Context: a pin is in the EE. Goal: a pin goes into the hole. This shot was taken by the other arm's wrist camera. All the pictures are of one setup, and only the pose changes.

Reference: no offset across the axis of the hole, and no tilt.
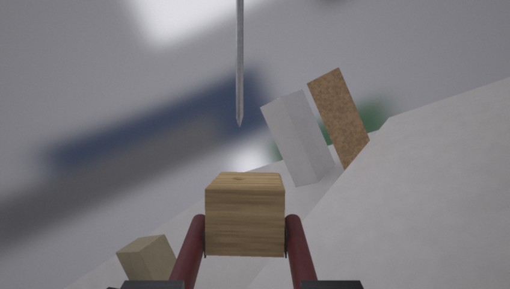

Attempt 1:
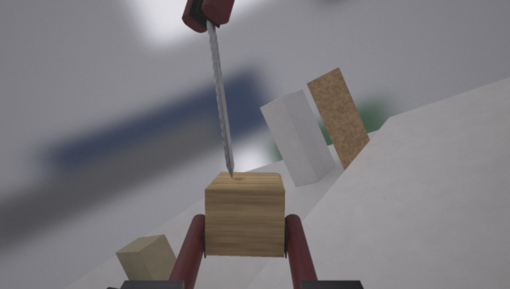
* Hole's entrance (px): (239, 178)

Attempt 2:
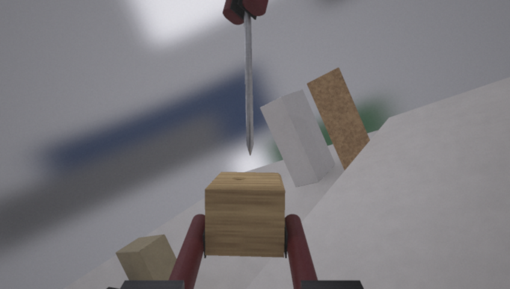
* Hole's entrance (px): (239, 178)

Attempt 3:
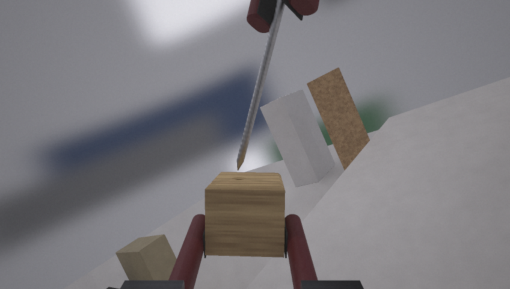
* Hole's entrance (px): (239, 178)

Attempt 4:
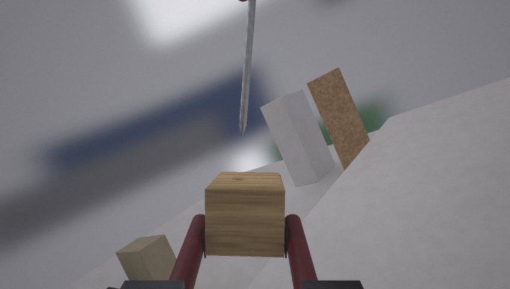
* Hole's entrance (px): (239, 178)

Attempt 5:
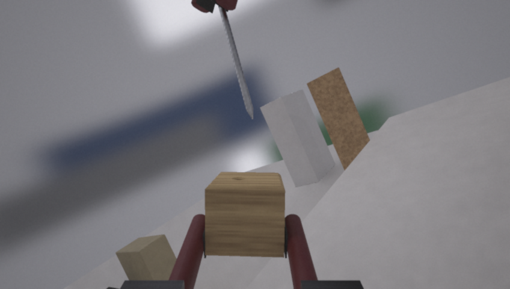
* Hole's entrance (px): (239, 178)

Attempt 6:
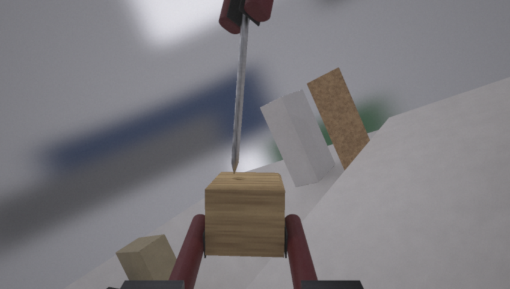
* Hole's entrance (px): (239, 178)

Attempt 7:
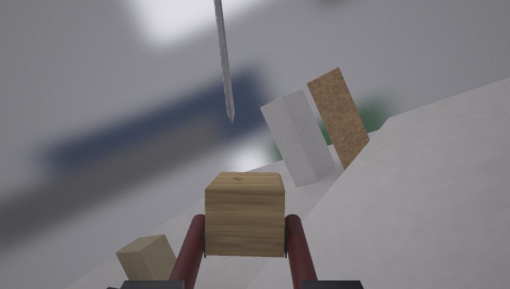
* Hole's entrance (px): (239, 178)
